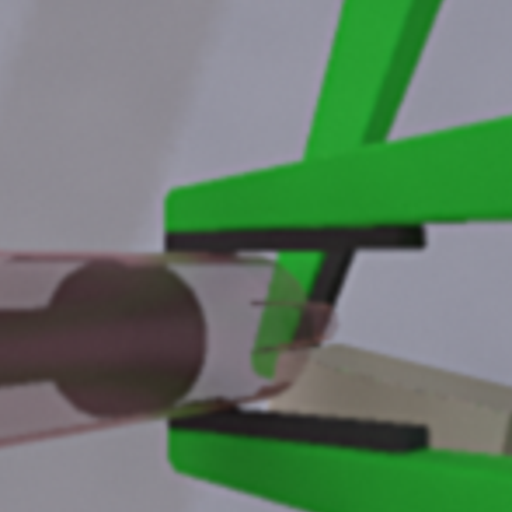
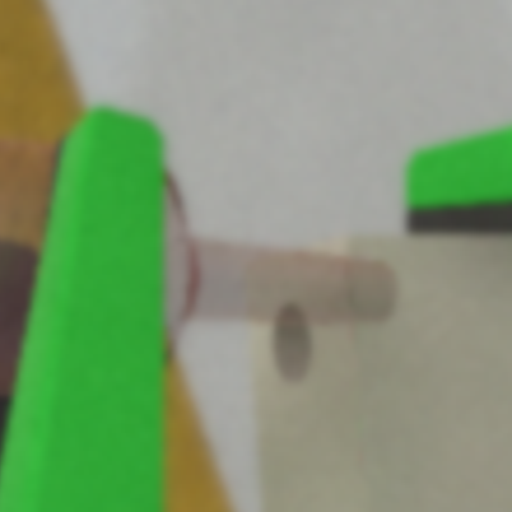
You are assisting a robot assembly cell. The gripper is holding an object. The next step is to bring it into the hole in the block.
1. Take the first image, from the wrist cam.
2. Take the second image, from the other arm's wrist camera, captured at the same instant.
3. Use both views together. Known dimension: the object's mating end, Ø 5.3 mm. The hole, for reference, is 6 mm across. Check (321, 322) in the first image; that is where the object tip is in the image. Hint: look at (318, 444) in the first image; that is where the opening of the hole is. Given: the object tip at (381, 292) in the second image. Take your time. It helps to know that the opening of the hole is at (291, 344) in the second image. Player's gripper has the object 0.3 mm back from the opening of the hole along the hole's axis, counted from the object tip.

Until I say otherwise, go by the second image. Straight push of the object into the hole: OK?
Not yet. Tilt the object's back end 5° down in the image, pivoting on its tip. Move the object 3.4 mm down in the image and 13.4 mm away from the camera. Then slide it straight in.
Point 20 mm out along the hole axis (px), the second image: (35, 355)
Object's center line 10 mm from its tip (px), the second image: (247, 283)
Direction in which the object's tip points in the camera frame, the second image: [0.88, 0.04, 0.48]
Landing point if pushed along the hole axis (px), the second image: (385, 292)
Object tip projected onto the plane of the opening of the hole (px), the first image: (322, 322)
